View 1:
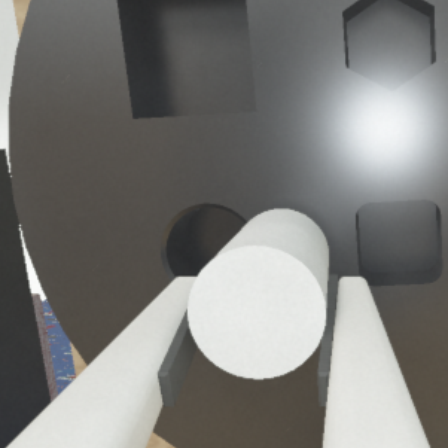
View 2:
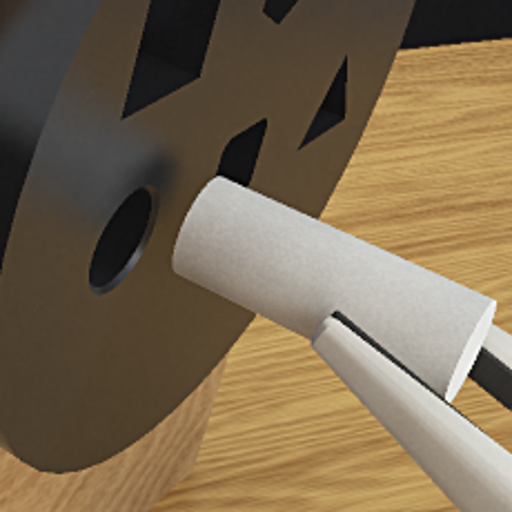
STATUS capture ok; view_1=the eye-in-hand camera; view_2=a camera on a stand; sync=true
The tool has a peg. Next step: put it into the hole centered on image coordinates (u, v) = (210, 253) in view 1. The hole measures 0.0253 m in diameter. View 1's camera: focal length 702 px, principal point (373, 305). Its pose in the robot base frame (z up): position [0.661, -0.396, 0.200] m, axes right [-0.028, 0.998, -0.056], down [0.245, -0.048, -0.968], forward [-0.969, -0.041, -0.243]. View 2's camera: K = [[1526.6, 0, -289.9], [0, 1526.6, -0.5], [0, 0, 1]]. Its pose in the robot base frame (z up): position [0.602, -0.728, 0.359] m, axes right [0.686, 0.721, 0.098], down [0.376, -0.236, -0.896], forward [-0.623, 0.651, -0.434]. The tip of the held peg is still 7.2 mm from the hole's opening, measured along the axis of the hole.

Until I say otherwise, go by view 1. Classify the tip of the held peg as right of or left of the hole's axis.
Right

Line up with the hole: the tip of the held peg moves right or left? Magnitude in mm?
Left, 21 mm

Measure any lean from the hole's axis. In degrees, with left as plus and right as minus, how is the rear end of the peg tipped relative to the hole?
-4°

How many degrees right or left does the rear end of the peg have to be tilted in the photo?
4° left.

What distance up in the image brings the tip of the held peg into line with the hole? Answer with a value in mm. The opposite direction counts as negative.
-1

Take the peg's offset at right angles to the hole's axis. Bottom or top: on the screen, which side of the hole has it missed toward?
top
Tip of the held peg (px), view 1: (282, 255)
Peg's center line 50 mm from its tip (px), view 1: (263, 299)
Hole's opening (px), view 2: (124, 240)
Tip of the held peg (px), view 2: (199, 225)
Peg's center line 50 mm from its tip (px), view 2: (414, 327)
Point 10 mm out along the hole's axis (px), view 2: (163, 261)
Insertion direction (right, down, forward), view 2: [-0.69, -0.37, 0.61]
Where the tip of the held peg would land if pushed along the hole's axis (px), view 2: (171, 210)
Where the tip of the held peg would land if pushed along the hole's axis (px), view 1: (286, 251)
